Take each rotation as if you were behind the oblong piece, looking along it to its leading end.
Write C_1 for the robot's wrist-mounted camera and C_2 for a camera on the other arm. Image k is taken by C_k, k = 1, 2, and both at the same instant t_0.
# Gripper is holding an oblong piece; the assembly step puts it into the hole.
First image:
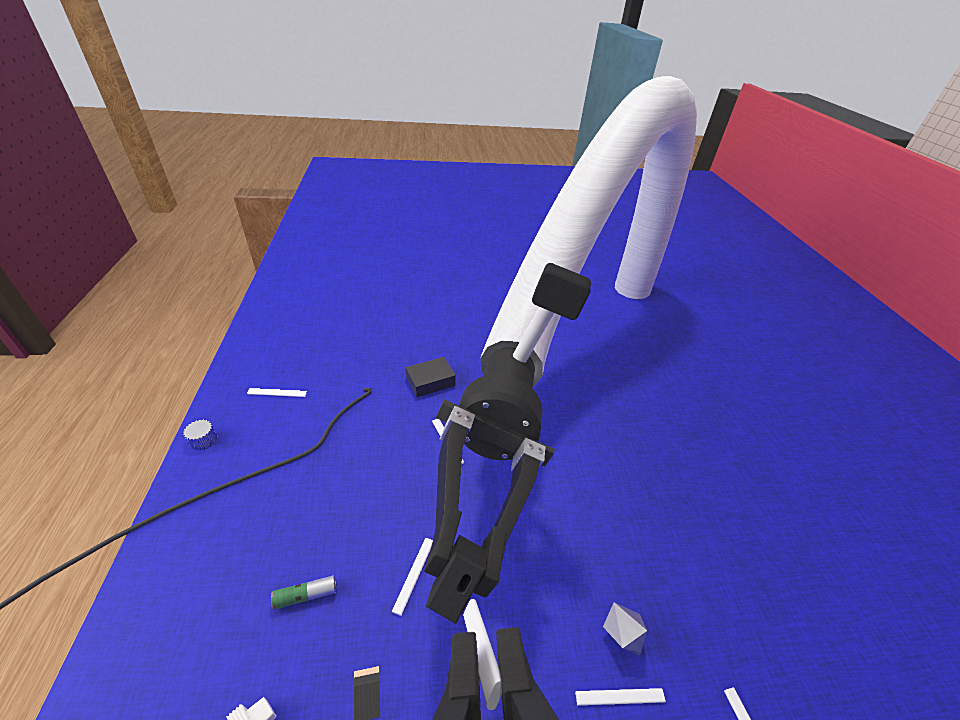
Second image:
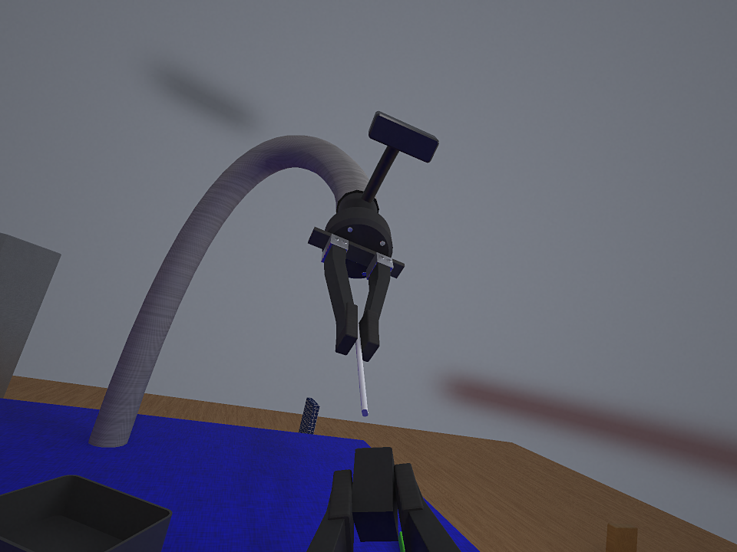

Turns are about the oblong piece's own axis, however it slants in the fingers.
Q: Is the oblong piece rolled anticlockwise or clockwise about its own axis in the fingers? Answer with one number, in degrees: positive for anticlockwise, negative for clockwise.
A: -32
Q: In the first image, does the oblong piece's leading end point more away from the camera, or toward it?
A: away
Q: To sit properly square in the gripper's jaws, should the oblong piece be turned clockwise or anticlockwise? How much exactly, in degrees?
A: 32° anticlockwise
